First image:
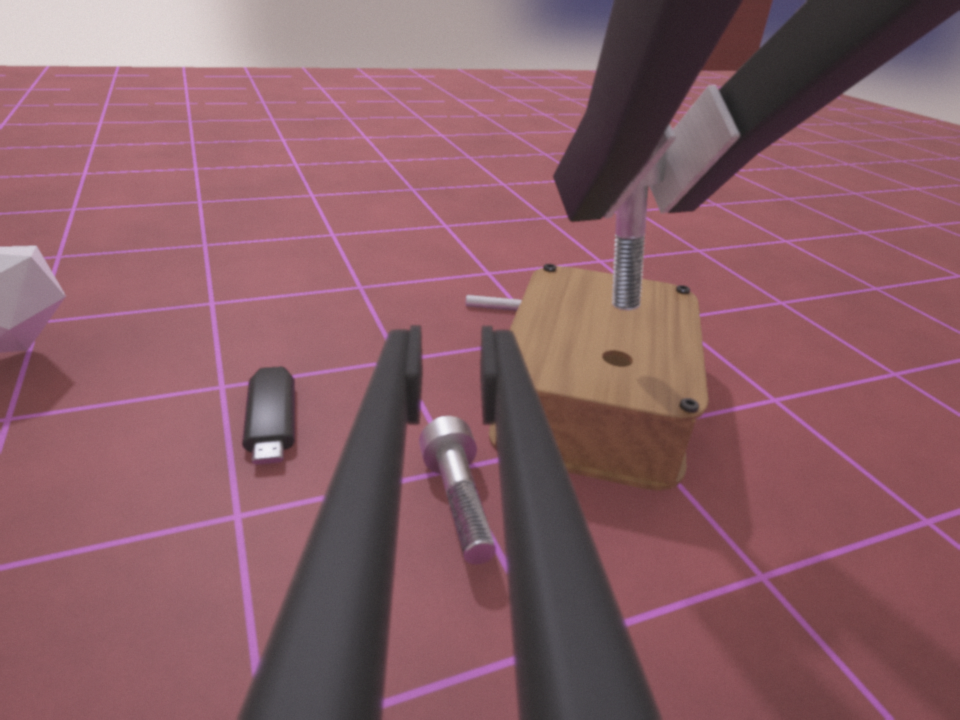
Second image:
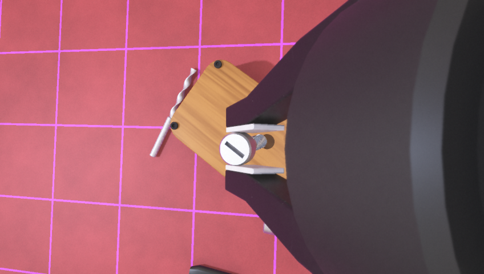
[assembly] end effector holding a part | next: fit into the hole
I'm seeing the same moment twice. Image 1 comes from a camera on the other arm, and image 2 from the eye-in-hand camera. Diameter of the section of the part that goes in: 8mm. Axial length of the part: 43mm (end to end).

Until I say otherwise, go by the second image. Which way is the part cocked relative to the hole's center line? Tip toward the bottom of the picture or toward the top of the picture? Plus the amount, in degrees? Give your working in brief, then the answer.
Tip at [260, 141]
30 mm back along its center line: [243, 146]
If it were straight, that would be at [249, 140]
The difference has a component of 6.5 px toward the bottom of the picture
At about 2.11 px/mm, that's 6.5 / 2.11 = 3.1 mm
Its rear end leans asin(3.1 / 30) = 6° that way, so its tip points toward the top of the picture
So: up, 6°
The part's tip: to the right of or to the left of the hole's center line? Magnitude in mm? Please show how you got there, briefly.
Tip at [260, 141], hole at [267, 141]
Gap along the axis ≈ 17.0 mm
Pushed straight in, it lands at [265, 141]
Its miss has a component of 2.0 px to the left
Scale that way ≈ 1.63 px/mm
Offset = 2.0 / 1.63 = 1.2 mm
So: left, 1.2 mm
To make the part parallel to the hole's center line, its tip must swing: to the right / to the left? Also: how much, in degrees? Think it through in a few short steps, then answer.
Tip at [260, 141]
30 mm back along its center line: [243, 146]
If it were straight, that would be at [249, 140]
The difference has a component of 6.3 px to the left
At about 2.06 px/mm, that's 6.3 / 2.06 = 3.1 mm
Its rear end leans asin(3.1 / 30) = 6° that way, so its tip points to the right
So: left, 6°
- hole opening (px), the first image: [617, 358]
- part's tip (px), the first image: [626, 305]
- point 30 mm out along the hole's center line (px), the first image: [638, 264]
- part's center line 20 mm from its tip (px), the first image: [630, 236]
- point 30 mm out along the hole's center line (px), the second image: [258, 140]
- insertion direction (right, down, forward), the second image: [0.22, 0.03, 0.98]
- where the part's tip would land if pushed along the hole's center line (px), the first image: [614, 356]
